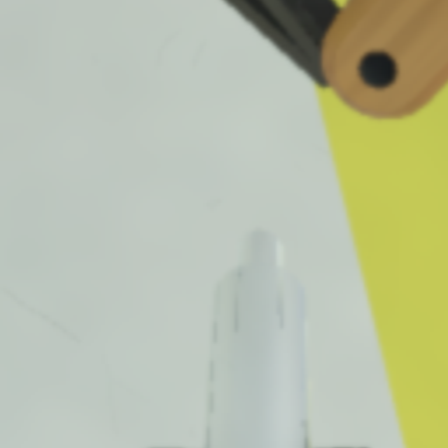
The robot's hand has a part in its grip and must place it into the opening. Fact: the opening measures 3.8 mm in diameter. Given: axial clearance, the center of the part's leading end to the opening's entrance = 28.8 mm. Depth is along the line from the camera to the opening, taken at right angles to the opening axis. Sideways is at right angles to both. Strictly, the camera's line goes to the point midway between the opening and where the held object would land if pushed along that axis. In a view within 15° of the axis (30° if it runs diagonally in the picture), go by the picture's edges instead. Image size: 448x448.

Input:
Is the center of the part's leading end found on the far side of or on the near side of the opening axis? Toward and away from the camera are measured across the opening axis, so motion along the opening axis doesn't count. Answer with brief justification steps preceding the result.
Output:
Tip at [259, 248], opening at [377, 69]
Gap along the axis ≈ 28.8 mm
Pushed straight in, it lands at [341, 96]
Its miss has a component of 40.8 px to the far side
Scale that way ≈ 9.75 px/mm
Offset = 40.8 / 9.75 = 4.2 mm
Final answer: far side
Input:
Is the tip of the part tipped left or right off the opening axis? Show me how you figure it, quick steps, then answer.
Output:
Tip at [259, 248]
20 mm back along its center line: [258, 382]
If it were straight, that would be at [187, 383]
The difference has a component of 62.0 px right
At about 13.51 px/mm, that's 62.0 / 13.51 = 4.6 mm
Its back end leans asin(4.6 / 20) = 13° that way, so its tip points left
Final answer: left
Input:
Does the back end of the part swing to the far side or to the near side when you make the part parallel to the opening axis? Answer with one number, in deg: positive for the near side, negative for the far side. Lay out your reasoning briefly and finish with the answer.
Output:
Tip at [259, 248]
20 mm back along its center line: [258, 382]
If it were straight, that would be at [187, 383]
The difference has a component of 27.9 px to the near side
At about 10.59 px/mm, that's 27.9 / 10.59 = 2.6 mm
Its back end leans asin(2.6 / 20) = 7° that way, so its tip points to the far side
Final answer: -7
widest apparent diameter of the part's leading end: 43 px
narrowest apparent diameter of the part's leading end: 38 px
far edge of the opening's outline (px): [369, 86]
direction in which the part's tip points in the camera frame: [0.04, -0.63, 0.78]
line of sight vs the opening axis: 27°
